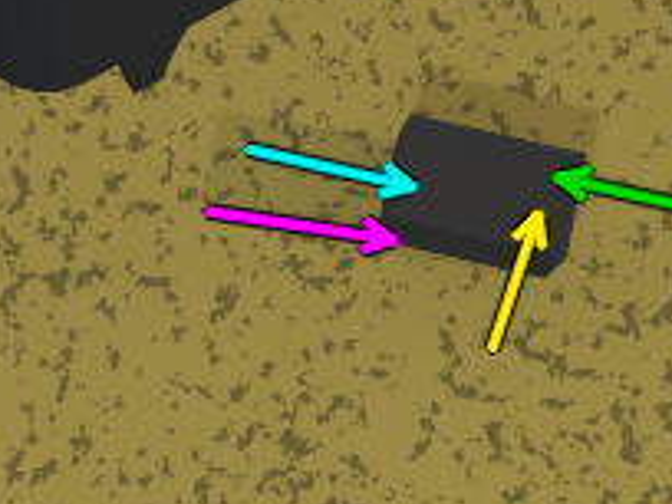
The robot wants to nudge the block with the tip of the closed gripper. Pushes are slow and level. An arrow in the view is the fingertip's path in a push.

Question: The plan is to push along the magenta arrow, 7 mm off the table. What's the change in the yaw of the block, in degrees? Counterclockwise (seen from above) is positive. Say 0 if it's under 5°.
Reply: 9
